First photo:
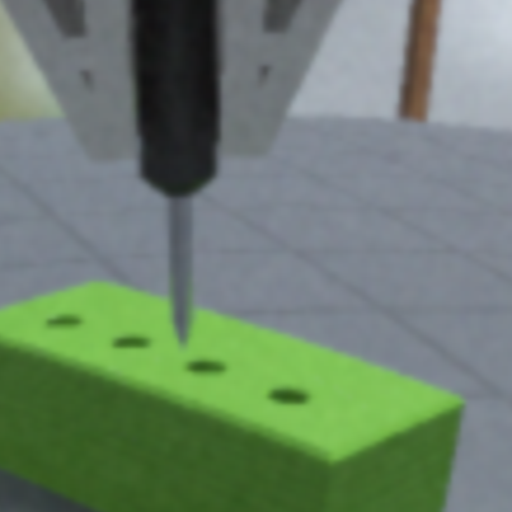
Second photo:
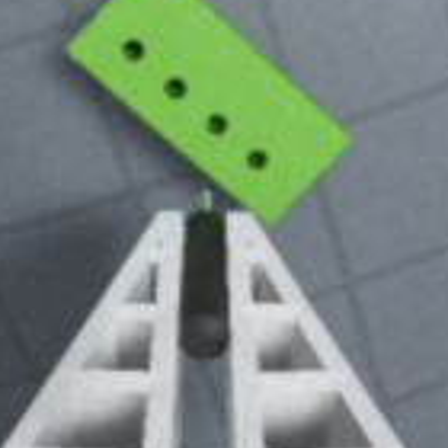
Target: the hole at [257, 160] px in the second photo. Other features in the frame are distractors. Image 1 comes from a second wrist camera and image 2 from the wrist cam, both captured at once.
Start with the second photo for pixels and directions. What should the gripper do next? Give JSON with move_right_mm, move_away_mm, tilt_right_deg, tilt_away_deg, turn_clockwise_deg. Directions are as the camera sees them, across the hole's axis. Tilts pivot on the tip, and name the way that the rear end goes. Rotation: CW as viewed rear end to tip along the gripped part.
{"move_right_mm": 12.4, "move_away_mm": -0.8, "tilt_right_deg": 4, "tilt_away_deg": 0, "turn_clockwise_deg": 0}
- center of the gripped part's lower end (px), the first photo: [183, 350]
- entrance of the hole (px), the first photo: [287, 394]
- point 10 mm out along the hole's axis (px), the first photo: [295, 310]
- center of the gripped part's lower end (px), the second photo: [204, 190]
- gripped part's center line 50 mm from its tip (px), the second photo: [204, 311]
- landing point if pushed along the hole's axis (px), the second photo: [203, 179]
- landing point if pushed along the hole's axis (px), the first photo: [181, 404]
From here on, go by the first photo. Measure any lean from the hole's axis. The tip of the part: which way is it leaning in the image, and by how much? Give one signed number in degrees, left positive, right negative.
-4°
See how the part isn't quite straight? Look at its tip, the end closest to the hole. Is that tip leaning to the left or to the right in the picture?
Right
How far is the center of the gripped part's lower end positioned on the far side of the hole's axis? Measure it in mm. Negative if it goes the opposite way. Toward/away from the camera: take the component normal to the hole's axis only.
-5.0
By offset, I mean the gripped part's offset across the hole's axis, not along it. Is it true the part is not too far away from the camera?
Yes
